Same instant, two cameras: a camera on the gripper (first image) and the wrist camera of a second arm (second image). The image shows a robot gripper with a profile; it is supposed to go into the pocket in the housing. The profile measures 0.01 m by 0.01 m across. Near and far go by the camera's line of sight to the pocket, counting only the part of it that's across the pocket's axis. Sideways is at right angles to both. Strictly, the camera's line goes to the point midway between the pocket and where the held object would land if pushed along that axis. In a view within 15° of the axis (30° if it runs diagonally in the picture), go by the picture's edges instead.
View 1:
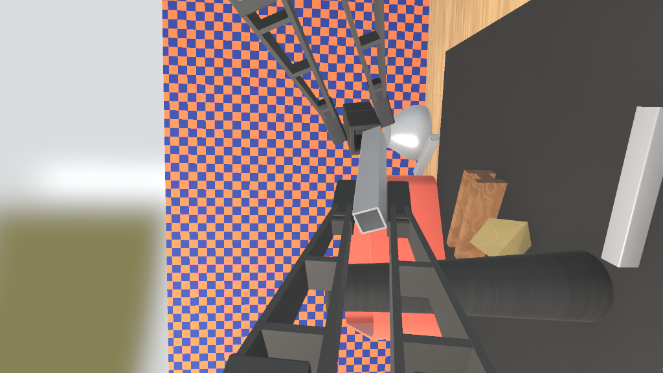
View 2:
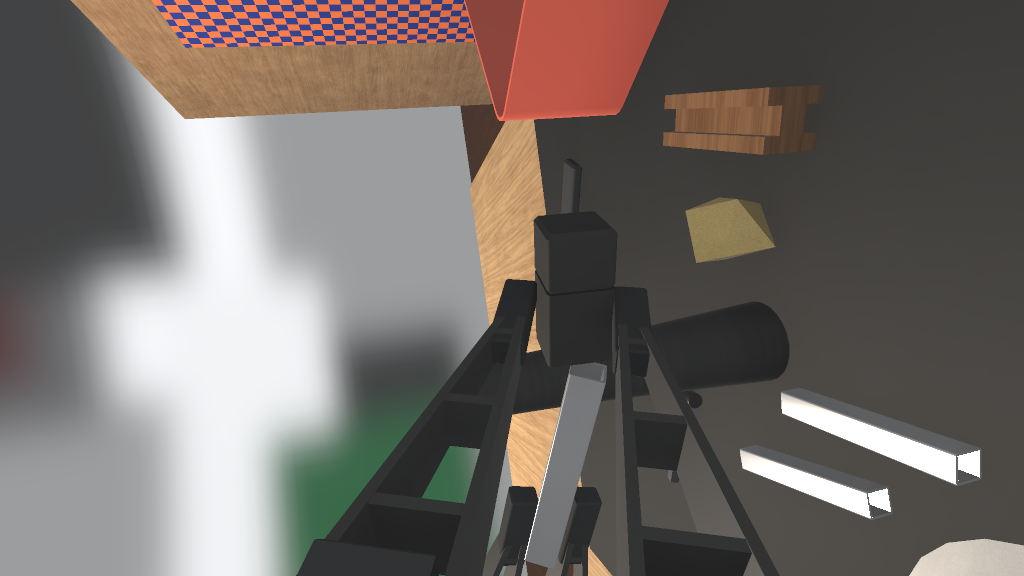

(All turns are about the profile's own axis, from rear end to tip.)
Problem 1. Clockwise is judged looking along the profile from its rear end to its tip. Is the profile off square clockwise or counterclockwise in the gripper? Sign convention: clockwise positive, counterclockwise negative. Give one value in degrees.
-21

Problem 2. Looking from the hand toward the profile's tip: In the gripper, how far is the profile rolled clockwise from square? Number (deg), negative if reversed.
-21

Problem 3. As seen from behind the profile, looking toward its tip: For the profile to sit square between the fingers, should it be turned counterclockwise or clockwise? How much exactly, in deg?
21° clockwise

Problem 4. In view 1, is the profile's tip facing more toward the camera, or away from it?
Away
